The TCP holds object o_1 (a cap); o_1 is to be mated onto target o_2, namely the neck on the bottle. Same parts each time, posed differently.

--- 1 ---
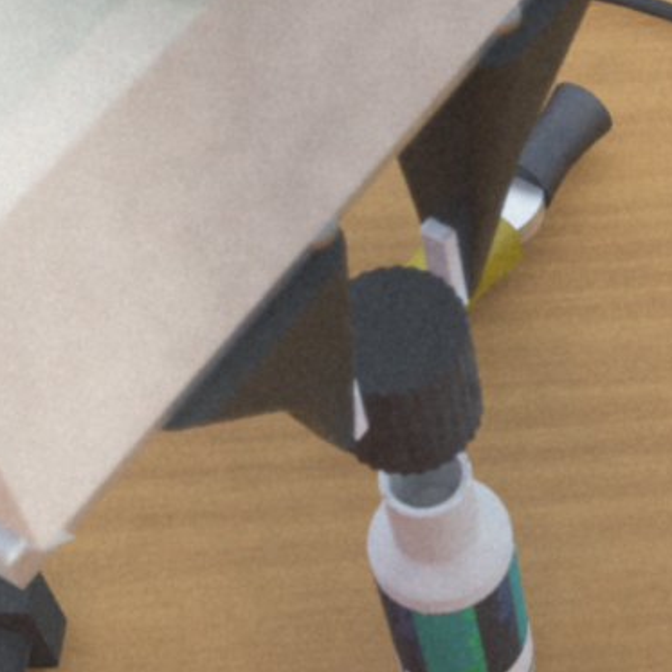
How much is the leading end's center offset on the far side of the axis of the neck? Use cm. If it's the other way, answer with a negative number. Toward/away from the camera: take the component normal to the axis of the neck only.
0.00

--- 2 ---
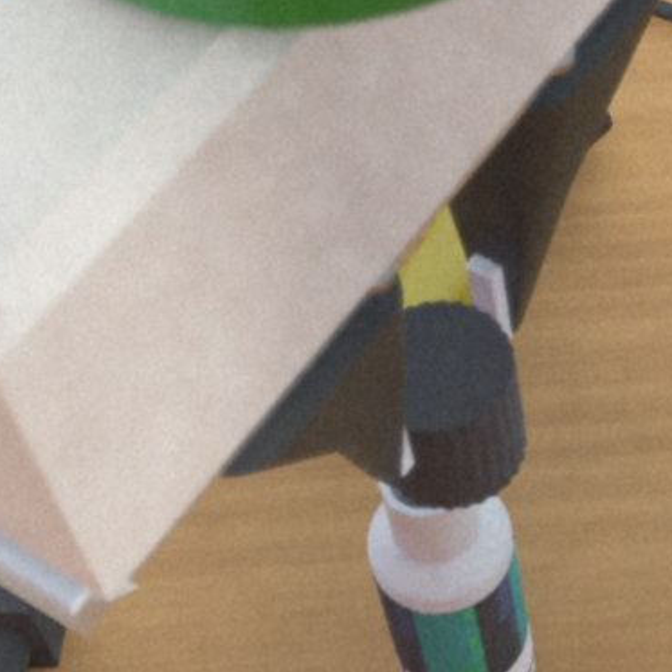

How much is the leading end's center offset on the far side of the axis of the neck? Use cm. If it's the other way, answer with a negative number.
-0.50

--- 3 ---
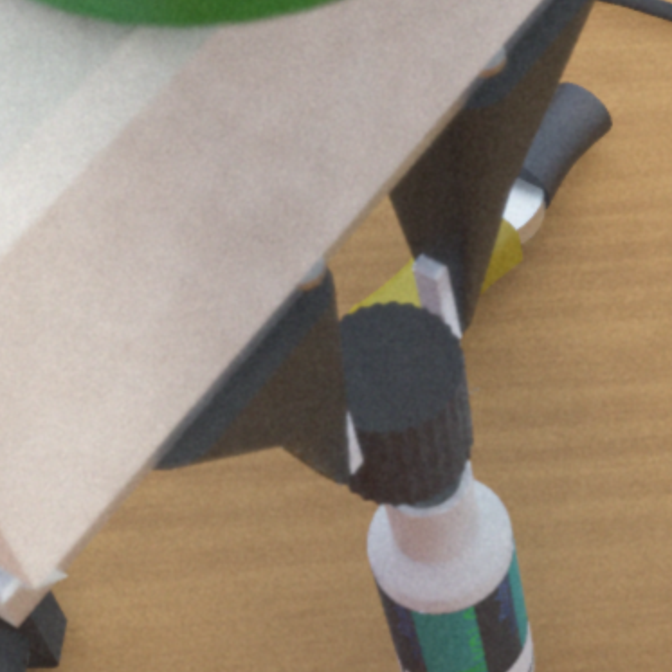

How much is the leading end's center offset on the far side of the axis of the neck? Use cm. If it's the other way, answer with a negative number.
-0.02

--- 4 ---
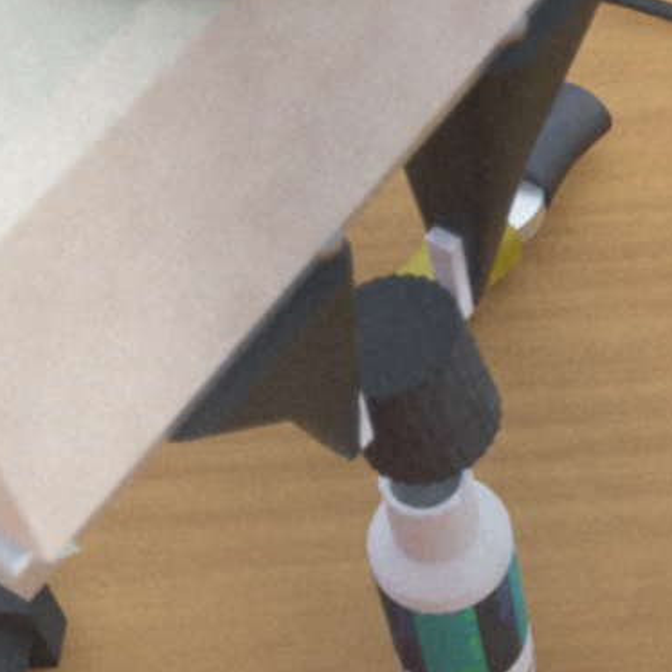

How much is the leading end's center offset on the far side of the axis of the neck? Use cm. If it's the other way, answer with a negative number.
-0.25

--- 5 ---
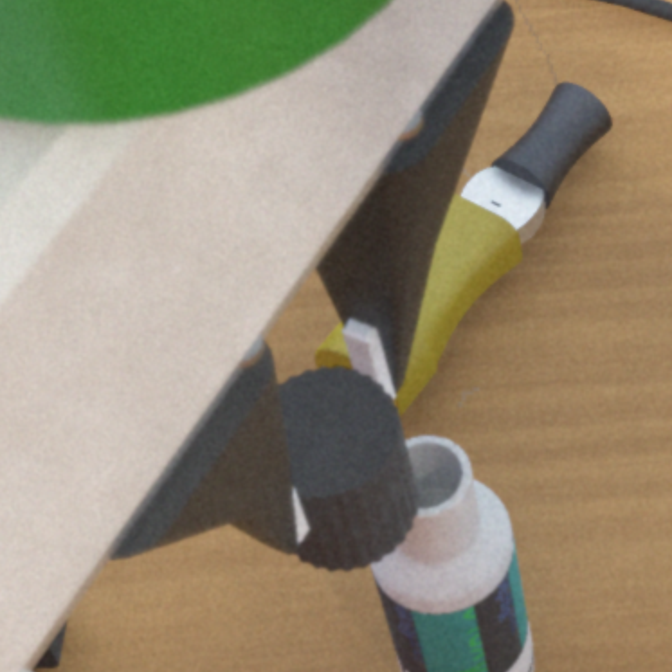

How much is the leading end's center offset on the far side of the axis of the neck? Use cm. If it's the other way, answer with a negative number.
-0.40

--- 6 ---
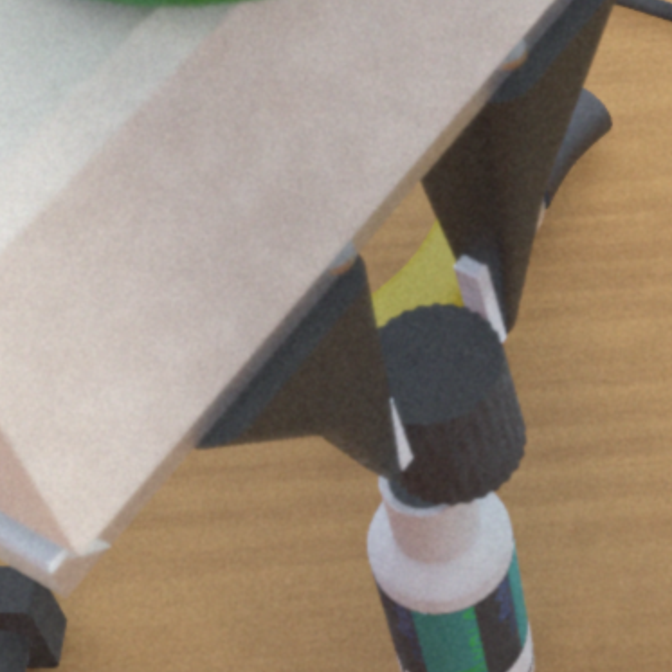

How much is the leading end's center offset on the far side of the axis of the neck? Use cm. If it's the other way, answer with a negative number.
0.19

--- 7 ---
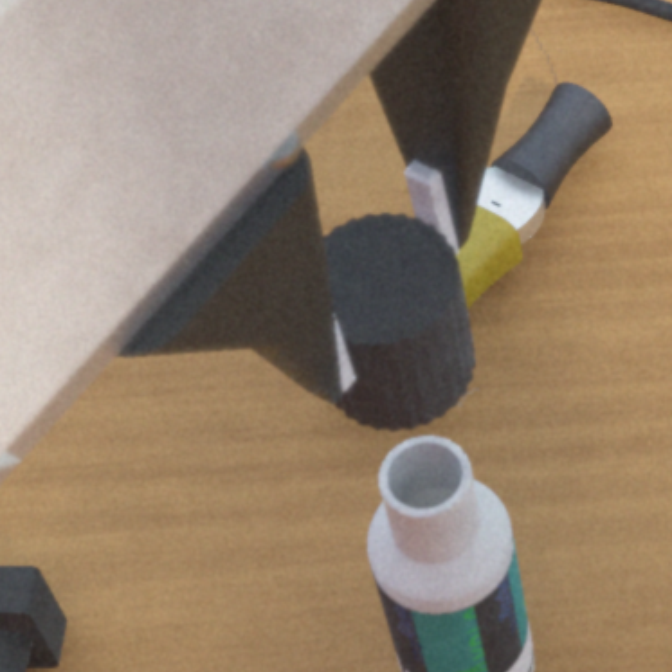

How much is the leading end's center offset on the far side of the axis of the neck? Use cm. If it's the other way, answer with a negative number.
-0.02

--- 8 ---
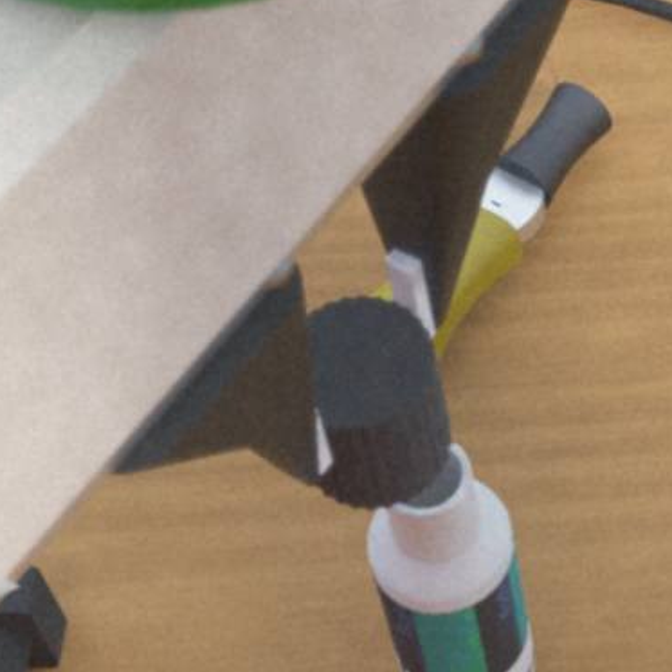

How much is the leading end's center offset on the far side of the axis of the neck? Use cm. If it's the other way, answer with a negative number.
-0.47
